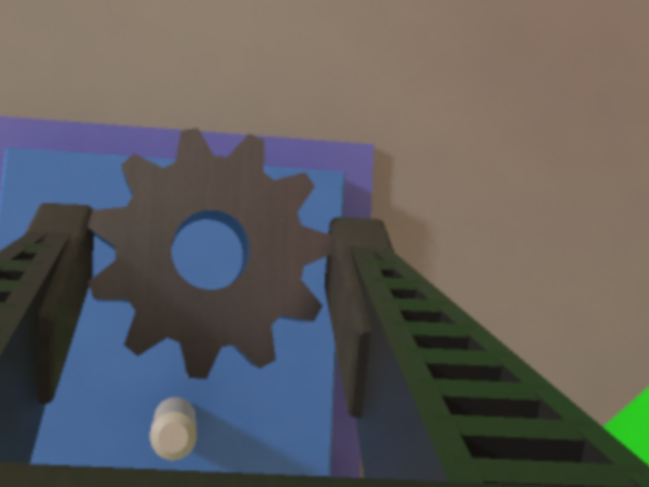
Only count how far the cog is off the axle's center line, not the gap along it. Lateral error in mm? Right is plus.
5.9 mm

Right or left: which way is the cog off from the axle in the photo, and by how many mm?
Right, 5.9 mm

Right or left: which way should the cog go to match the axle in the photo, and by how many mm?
Left, 5.9 mm

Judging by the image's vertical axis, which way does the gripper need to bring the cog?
Down

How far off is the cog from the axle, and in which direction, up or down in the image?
38.9 mm up

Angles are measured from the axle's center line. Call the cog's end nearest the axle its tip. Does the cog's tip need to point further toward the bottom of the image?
No

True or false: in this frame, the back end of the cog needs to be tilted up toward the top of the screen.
False

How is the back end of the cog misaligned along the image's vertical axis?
Tilted up
